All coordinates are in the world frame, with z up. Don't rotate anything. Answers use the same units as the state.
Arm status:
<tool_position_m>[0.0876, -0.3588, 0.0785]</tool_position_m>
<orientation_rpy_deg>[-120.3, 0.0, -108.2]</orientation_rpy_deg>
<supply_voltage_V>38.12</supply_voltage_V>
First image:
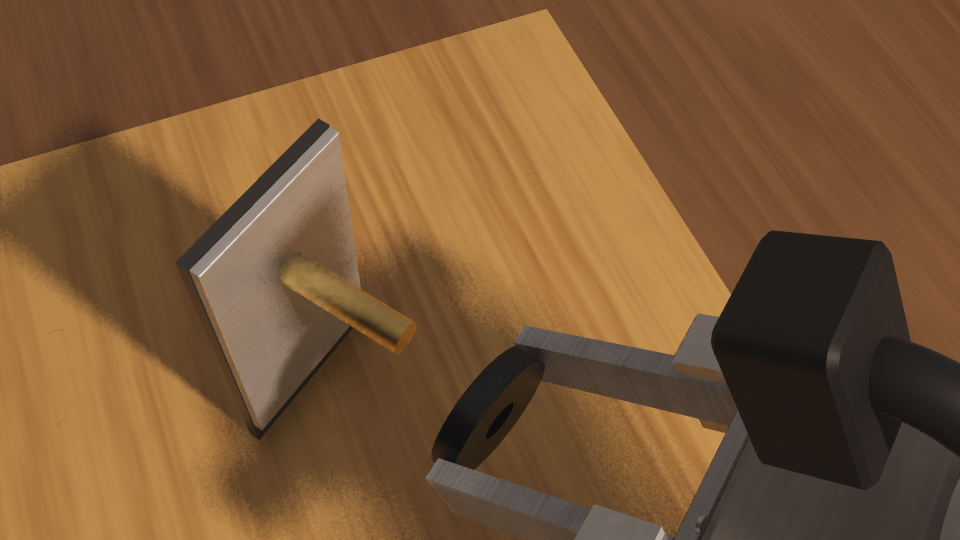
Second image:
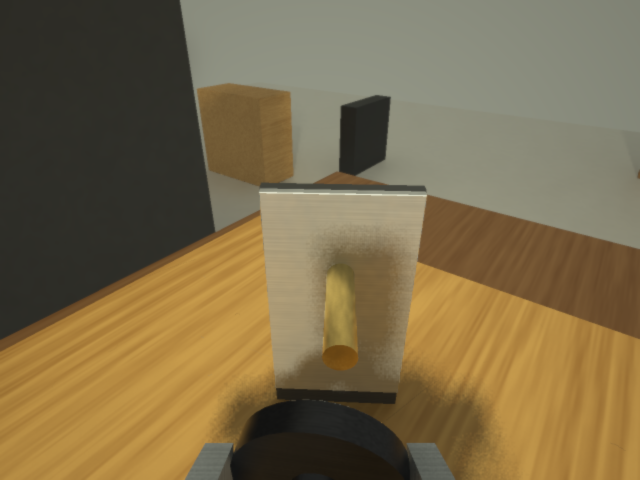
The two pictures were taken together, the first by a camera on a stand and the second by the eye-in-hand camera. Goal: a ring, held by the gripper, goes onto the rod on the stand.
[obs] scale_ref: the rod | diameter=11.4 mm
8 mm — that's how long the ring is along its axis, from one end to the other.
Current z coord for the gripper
0.0785
